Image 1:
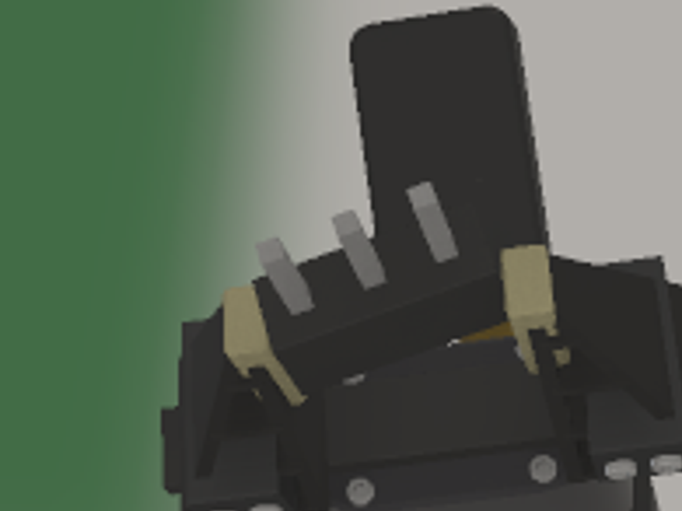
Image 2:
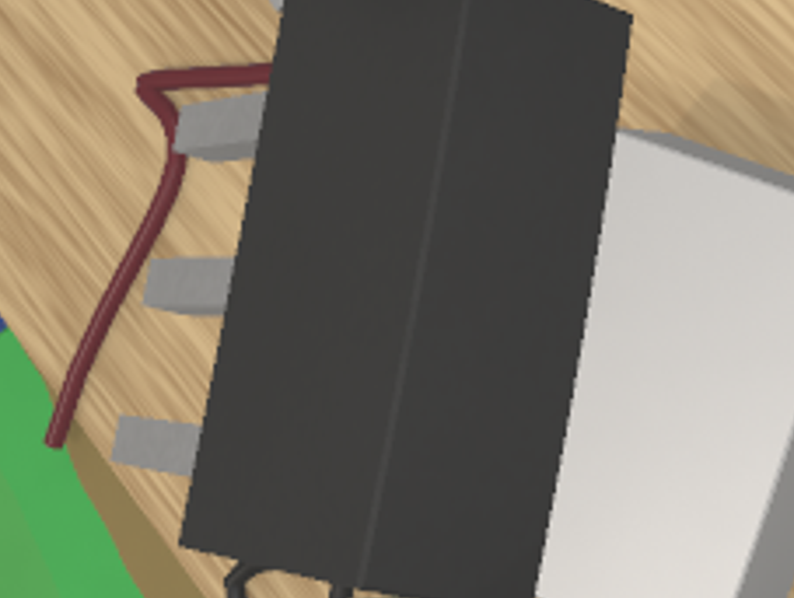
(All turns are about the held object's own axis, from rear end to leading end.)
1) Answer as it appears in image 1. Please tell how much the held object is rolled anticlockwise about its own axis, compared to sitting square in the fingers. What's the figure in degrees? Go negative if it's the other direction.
13
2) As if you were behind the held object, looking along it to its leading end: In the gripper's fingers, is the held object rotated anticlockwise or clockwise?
Clockwise
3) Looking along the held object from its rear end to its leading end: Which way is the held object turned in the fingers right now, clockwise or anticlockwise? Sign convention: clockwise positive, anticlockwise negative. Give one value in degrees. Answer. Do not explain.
13
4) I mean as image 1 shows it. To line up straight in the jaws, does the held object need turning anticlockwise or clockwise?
Clockwise
